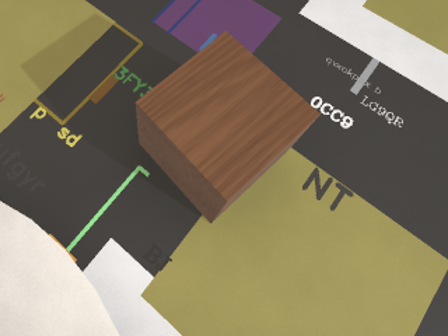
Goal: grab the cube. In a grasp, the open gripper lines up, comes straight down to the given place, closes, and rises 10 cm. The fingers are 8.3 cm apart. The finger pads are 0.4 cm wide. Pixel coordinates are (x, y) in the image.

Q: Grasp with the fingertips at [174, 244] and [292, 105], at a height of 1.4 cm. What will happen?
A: It's held firmly, and lifts cleanly.
